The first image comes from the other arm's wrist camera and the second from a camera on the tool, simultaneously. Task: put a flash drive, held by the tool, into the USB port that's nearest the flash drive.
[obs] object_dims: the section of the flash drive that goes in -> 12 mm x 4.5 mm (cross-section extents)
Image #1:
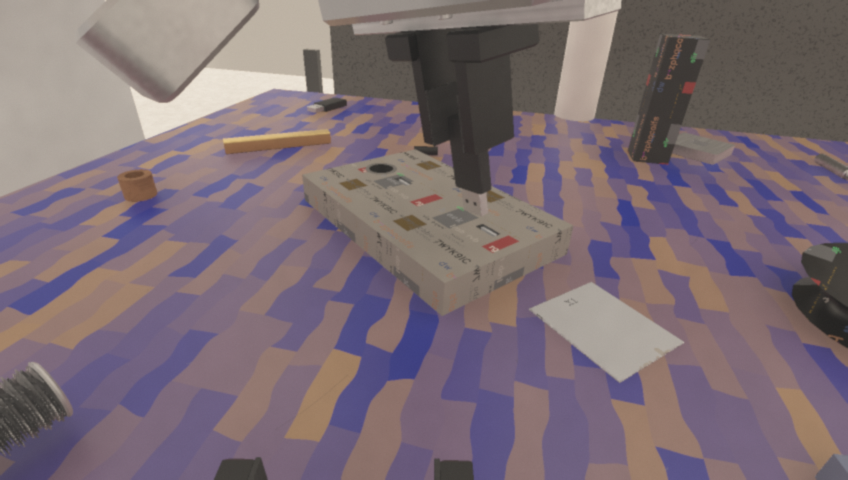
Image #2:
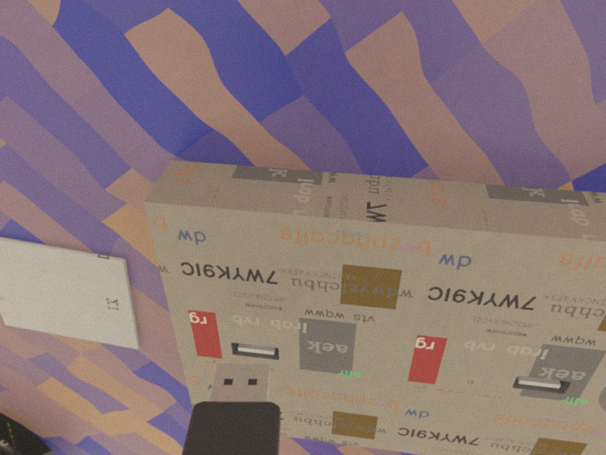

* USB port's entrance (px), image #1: [487, 230]
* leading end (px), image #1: [475, 211]
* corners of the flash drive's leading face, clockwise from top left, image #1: [463, 210], [470, 206], [488, 213], [481, 217]
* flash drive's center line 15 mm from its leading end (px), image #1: [472, 181]
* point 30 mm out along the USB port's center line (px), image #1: [495, 172]
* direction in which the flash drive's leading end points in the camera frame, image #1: [0.15, 0.86, 0.49]
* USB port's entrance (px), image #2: [255, 351]
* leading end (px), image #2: [244, 369]
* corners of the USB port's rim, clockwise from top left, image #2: [230, 342], [278, 347], [279, 360], [232, 354]
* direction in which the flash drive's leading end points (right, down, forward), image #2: [0.01, -0.50, 0.86]
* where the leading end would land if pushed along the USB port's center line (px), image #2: [255, 328]
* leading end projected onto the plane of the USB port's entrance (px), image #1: [473, 234]
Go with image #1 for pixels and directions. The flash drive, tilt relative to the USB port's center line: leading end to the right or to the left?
right
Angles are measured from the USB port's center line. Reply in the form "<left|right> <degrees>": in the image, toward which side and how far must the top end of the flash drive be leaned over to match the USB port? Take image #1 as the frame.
right 11
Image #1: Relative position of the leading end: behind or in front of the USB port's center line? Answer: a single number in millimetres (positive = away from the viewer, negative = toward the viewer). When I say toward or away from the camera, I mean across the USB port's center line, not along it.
-6
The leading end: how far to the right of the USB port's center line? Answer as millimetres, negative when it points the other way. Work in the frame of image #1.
-7
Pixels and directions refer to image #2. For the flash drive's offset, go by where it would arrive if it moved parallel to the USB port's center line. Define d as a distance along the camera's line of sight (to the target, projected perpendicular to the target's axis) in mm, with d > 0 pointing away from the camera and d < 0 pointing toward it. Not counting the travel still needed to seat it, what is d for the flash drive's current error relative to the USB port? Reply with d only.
-9
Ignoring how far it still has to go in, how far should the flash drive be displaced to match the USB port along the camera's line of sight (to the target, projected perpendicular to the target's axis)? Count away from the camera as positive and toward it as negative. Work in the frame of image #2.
+9 mm
